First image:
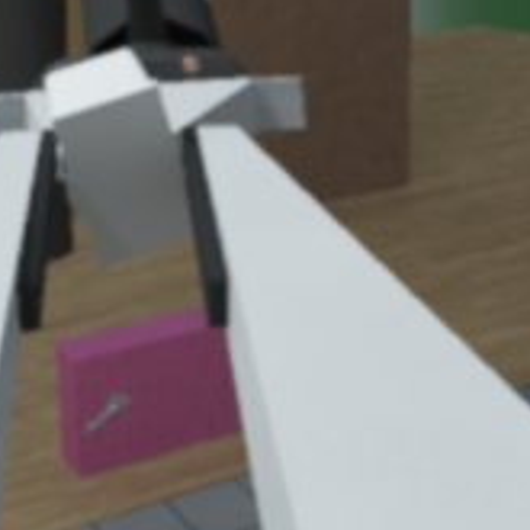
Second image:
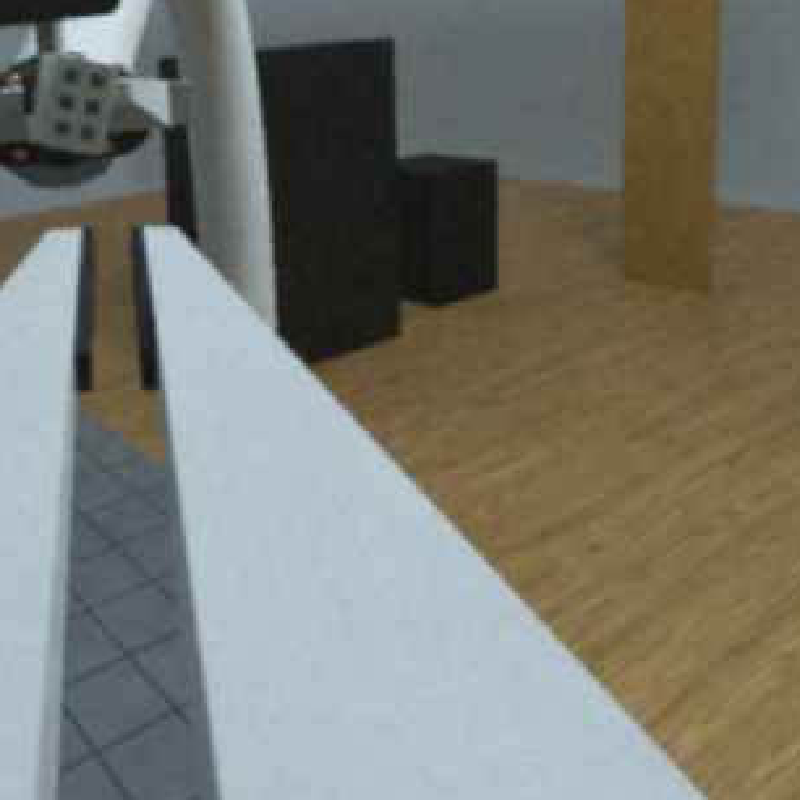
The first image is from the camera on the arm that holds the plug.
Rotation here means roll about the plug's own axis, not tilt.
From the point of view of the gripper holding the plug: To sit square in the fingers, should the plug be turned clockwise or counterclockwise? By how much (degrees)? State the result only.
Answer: 15.8 degrees clockwise
